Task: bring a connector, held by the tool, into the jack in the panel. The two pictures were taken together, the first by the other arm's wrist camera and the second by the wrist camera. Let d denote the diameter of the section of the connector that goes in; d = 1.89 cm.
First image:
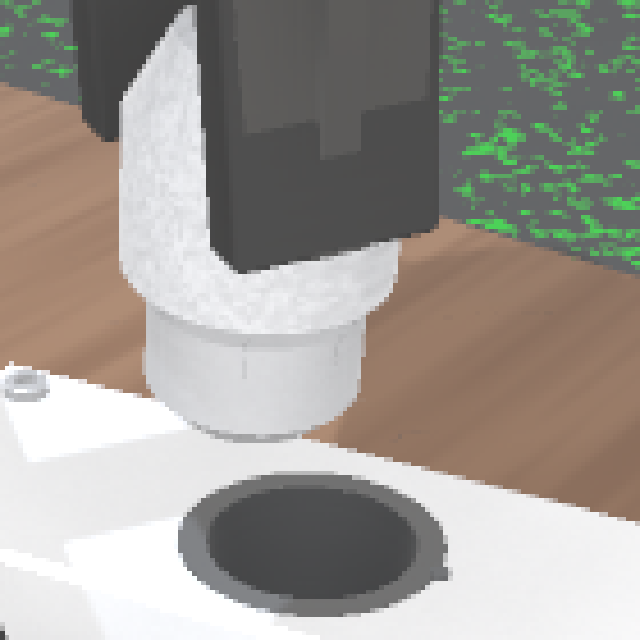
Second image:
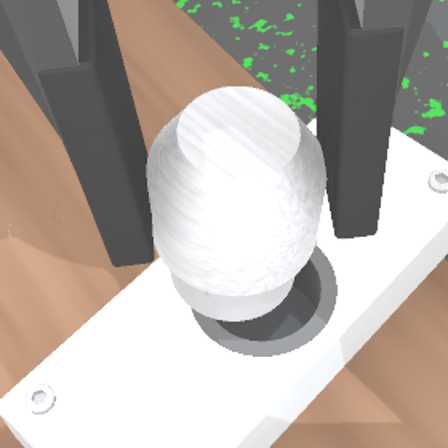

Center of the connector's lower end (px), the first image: [251, 402]
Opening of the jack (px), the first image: [312, 541]
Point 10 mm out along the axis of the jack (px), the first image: [316, 445]
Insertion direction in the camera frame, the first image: [-0.05, 0.81, 0.59]
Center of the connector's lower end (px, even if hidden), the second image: [232, 274]
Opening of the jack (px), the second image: [262, 288]
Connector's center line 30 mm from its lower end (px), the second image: [237, 152]
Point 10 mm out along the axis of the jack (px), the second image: [260, 256]
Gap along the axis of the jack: 13 mm
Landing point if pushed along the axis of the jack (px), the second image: [237, 314]
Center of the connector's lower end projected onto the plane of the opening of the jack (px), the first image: [249, 525]
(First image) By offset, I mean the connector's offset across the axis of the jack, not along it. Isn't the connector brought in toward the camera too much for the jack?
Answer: No
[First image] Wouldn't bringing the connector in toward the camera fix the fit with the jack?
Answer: Yes
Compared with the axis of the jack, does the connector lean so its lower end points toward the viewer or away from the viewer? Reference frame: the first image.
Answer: Away
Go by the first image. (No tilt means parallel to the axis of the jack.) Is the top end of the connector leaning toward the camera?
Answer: Yes
